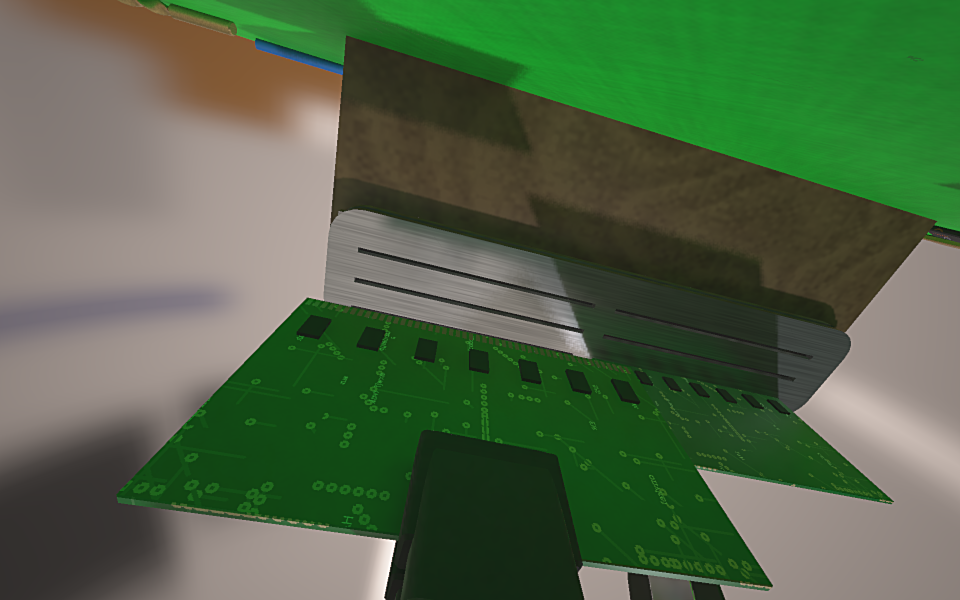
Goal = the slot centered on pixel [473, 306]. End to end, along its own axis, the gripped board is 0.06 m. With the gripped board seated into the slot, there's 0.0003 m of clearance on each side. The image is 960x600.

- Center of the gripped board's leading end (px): [477, 336]
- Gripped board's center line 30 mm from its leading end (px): [479, 407]
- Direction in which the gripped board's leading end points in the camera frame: [-0.02, -0.44, 0.90]
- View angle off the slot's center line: 27 degrees
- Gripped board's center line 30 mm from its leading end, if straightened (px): [479, 407]
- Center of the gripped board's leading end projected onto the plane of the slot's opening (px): [476, 280]
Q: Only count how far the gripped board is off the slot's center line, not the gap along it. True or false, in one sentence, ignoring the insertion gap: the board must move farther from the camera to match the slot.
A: True, it must move farther from the camera.
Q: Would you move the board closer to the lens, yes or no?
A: No
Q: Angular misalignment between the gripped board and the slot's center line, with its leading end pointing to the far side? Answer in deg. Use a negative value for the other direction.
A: 0
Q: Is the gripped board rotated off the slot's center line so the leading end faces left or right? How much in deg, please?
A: 0 degrees
